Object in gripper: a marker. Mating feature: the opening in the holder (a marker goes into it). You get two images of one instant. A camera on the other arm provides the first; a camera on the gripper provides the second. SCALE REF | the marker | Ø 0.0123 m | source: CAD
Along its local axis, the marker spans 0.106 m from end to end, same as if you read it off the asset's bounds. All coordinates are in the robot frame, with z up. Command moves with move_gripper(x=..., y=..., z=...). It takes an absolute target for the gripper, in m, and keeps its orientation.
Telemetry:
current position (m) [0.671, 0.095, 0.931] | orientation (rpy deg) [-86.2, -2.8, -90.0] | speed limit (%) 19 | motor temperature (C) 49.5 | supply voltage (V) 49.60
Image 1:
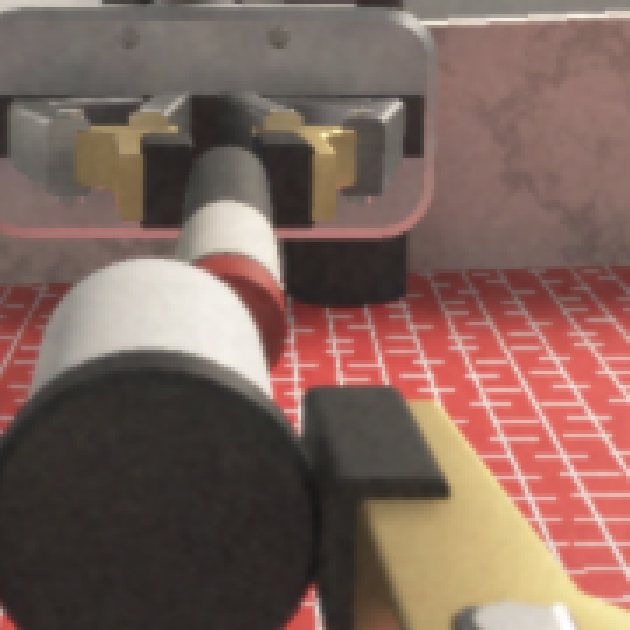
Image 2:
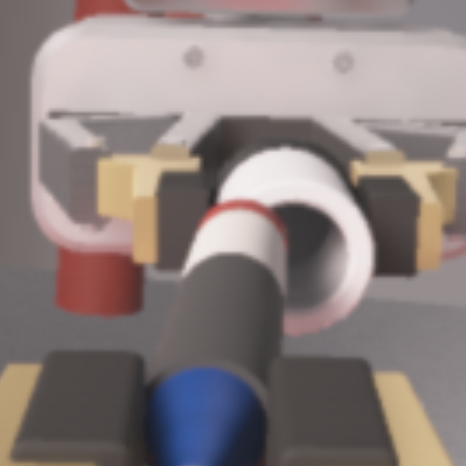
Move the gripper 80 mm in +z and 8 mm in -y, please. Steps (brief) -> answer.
Now at [0.671, 0.095, 0.931]
Move by [0.000, -0.008, 0.080]
x: 0.671 + 0.000 = 0.671
y: 0.095 - 0.008 = 0.087
z: 0.931 + 0.080 = 1.011
Answer: move_gripper(x=0.671, y=0.087, z=1.011)
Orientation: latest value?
[-86.2, -2.8, -90.0]
